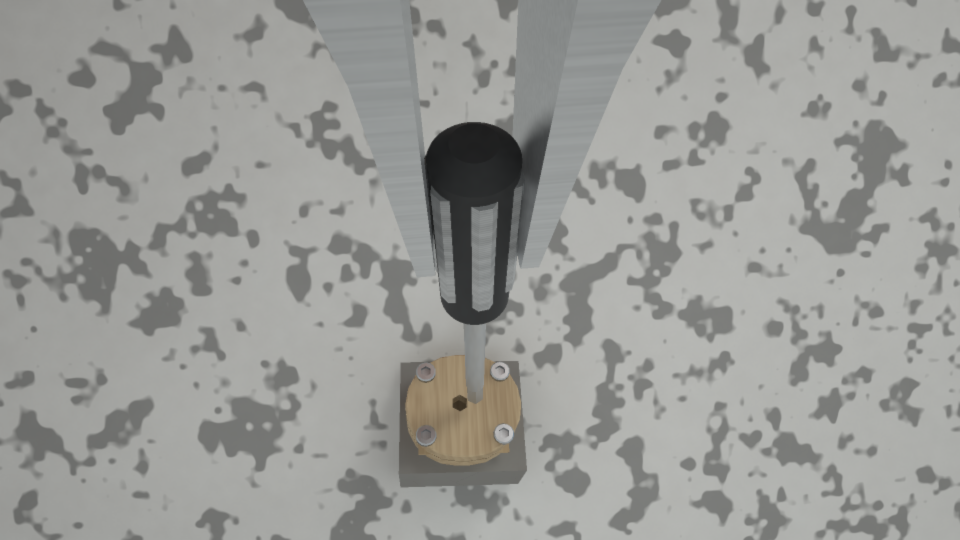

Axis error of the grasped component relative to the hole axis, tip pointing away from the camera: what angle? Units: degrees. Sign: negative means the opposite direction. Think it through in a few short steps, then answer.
If it were straight, the grasped component would be seen about 19° from end-on
It's seen about 18° from end-on
Its tail end leans 19 - 18 = 1° nearer to the camera, so its tip points further from the camera
Answer: 1

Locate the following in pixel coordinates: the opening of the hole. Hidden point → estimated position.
(459, 402)

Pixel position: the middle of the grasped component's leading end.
(474, 396)

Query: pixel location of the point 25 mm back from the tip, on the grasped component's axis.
(474, 361)

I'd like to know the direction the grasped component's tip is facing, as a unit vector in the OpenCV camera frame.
[-0.01, 0.49, 0.87]

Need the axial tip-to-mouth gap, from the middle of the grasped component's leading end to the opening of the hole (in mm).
7.0

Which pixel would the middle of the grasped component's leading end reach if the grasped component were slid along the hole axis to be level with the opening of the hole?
(473, 404)

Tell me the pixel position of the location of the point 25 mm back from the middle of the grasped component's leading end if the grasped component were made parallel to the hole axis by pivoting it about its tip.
(483, 361)

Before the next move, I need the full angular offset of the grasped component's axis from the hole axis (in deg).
4
